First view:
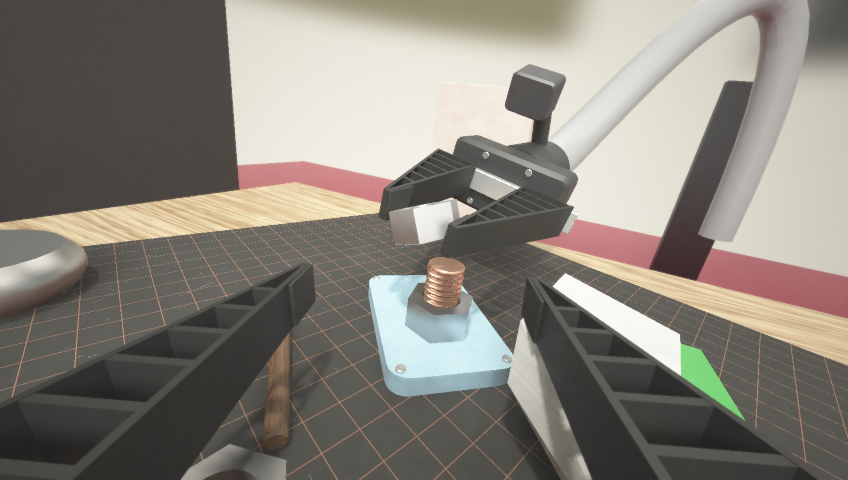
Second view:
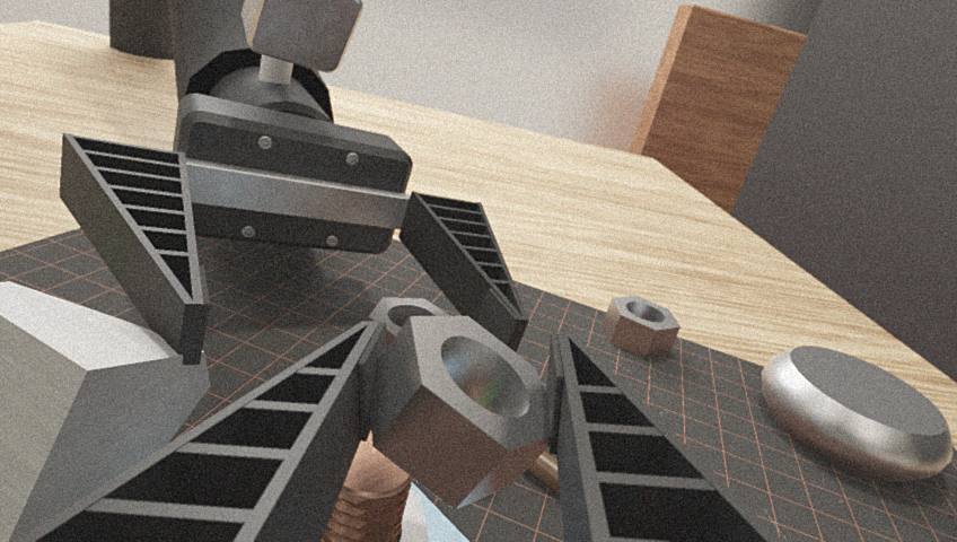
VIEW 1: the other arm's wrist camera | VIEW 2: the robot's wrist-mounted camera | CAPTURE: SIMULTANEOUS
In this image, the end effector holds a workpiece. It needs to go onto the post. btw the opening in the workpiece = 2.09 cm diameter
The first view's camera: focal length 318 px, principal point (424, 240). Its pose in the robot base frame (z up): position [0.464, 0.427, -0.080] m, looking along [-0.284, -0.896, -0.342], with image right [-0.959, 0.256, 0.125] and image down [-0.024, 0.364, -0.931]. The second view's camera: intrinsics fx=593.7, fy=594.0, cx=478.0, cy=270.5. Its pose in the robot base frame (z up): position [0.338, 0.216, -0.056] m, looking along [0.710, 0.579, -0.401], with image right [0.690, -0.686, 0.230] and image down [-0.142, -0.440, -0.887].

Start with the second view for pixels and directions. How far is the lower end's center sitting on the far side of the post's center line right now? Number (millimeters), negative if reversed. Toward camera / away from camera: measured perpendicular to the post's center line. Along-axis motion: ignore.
0.0
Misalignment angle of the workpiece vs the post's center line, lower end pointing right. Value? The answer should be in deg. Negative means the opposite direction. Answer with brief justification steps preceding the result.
Lower end at (438, 431)
10 mm back along its center line: (465, 398)
If it were straight, that would be at (448, 391)
The difference has a component of 18.2 px right
At about 5.05 px/mm, that's 18.2 / 5.05 = 3.6 mm
Its top leans asin(3.6 / 10) = 21° that way, so its lower end points left
Answer: -21
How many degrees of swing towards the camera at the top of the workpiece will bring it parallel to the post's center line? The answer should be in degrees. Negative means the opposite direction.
-1
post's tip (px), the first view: (446, 264)
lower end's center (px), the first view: (429, 237)
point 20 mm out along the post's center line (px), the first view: (452, 227)
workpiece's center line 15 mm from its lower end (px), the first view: (424, 209)
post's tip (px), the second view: (369, 459)
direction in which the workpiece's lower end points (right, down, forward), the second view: [-0.56, 0.74, 0.36]
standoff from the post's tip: 11.0 mm
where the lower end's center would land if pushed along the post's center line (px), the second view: (427, 471)
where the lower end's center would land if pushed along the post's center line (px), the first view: (426, 256)
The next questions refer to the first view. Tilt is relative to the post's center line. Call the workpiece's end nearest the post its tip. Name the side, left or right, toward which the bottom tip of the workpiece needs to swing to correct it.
left
